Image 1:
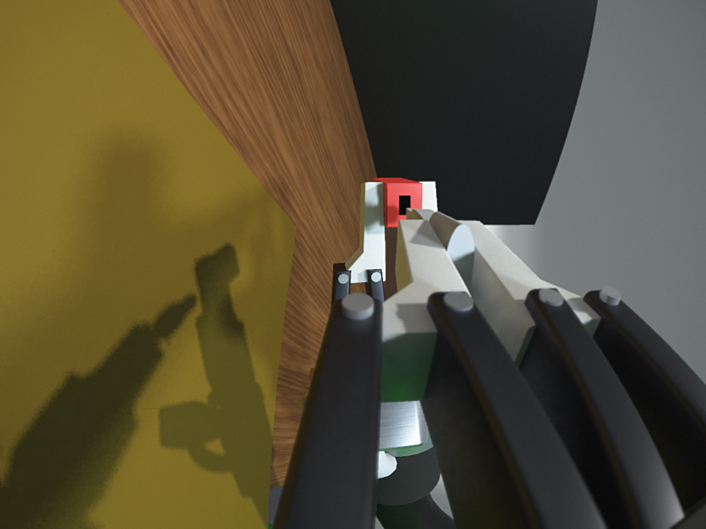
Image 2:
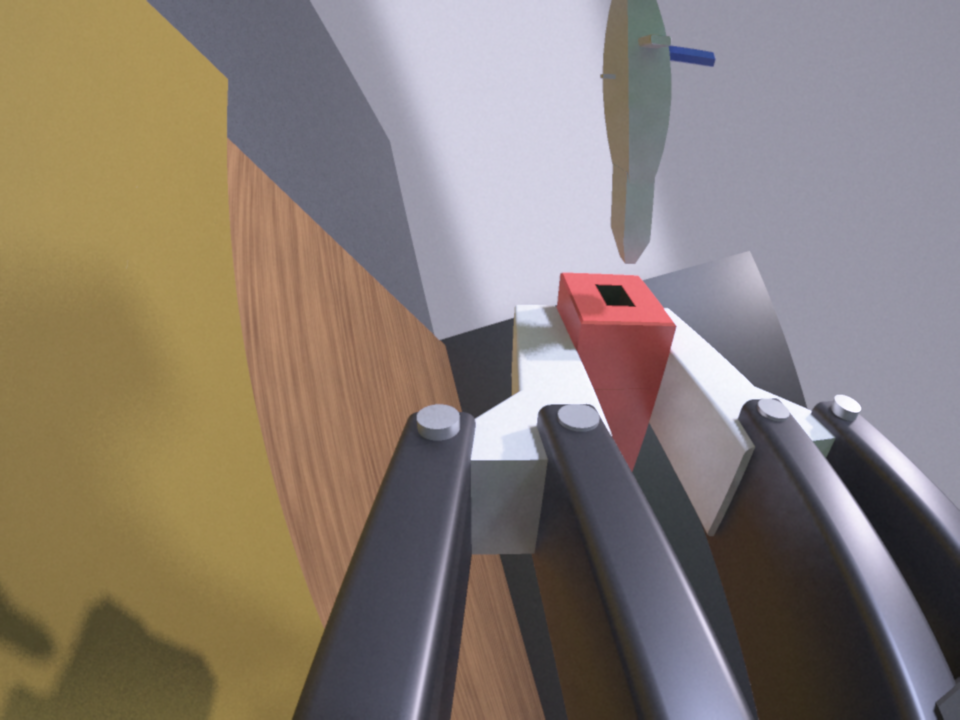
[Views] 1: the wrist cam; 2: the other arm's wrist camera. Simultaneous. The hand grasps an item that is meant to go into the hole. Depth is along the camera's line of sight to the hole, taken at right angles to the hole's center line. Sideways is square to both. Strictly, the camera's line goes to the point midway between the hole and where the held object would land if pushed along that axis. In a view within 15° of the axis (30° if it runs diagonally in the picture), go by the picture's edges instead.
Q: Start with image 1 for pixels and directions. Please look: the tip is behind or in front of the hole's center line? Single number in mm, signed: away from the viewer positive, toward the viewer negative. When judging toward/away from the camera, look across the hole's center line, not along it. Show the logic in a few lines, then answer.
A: Image 1: tip at [409, 215], hole at [404, 205]
Image 2: tip at [627, 260], hole at [614, 295]
Let g be the gap along the axis, d the offset away from image 1's camera, and s the offset downward in image 1
s ≈ 2.7 mm
In image 1 it looks 3.7 mm out along the axis: 0.27 g + 0.96 d - 0.03 s = 3.7
In image 2 it looks 5.9 mm out along the axis: 0.91 g - 0.08 d - 0.4 s = 5.9
Solving: g = 7.8 mm, d = 1.7 mm
So: 1.7

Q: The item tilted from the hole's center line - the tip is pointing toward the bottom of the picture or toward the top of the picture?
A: Up

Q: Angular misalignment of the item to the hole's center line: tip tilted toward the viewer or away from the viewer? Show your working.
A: If it were straight, the item would be seen about 17° from end-on
It's seen about 14° from end-on
Its rear end leans 17 - 14 = 3° toward the viewer, so its tip points away from the viewer
So: Away

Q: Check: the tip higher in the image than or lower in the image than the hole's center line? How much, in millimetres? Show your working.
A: Tip at [409, 215], hole at [404, 205]
Gap along the axis ≈ 7.8 mm
Pushed straight in, it lands at [404, 212]
Its miss has a component of 6.1 px toward the bottom of the picture
Scale that way ≈ 2.26 px/mm
Offset = 6.1 / 2.26 = 2.7 mm
So: Lower, 2.7 mm

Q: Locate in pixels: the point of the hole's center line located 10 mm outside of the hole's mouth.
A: [410, 208]

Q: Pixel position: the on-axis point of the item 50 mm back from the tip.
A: [442, 248]

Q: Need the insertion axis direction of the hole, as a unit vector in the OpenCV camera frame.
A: [-0.07, -0.32, 0.94]

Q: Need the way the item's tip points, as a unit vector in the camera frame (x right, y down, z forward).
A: [0.00, -0.33, 0.94]

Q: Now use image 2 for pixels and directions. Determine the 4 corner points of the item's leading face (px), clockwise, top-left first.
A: [619, 256], [629, 256], [635, 263], [625, 263]

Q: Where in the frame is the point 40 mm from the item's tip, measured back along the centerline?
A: [631, 3]

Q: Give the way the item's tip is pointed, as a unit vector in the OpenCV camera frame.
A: [0.07, 0.81, 0.58]

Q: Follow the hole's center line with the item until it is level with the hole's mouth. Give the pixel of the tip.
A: [620, 303]

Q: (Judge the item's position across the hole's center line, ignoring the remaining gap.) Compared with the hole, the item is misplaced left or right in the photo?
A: Right

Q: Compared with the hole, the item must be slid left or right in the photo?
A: Left
